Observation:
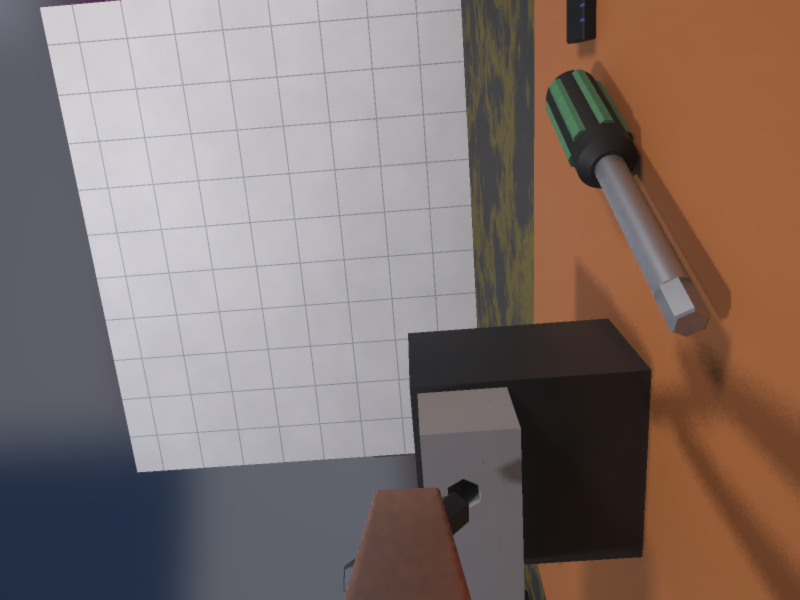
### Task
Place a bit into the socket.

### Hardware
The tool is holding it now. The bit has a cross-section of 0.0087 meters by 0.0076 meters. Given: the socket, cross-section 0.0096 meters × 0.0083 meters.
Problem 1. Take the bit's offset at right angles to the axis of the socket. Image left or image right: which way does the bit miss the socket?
Image left
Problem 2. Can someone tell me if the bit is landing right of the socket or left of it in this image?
It's landing left of it.
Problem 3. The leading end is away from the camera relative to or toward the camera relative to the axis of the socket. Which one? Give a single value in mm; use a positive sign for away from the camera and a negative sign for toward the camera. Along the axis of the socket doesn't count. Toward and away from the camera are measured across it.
-4
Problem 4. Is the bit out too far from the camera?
No
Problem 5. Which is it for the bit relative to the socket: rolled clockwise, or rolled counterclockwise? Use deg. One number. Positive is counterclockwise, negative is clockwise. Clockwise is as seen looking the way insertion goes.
-1.5
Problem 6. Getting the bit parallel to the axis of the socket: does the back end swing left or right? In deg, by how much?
right, 22.7°
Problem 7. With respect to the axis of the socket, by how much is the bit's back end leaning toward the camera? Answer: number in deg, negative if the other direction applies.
22.7
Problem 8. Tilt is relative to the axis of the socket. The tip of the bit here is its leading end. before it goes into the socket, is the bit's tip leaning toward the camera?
no
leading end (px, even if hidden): [455, 509]
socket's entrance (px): [464, 494]
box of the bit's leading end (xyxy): [442, 494, 467, 524]
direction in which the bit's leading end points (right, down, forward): [0.43, 0.00, 0.90]
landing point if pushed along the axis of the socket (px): [451, 484]
